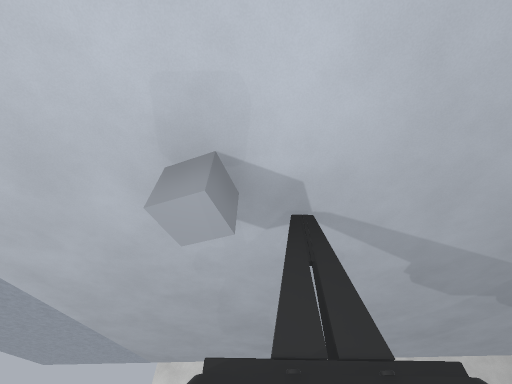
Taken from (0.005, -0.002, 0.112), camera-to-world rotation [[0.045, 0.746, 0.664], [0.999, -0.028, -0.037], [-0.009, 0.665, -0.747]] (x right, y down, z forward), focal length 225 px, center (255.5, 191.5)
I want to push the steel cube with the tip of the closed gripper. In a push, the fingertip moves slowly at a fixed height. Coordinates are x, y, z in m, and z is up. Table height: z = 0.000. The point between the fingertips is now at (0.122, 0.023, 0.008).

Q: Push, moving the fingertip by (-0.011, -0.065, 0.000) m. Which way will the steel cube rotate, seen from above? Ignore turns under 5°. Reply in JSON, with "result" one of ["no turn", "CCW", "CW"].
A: {"result": "CW"}

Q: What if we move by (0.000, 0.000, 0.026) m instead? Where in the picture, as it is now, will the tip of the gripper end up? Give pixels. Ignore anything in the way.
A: (307, 248)

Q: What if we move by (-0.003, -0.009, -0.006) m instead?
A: (287, 208)

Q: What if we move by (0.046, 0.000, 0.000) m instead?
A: (296, 254)
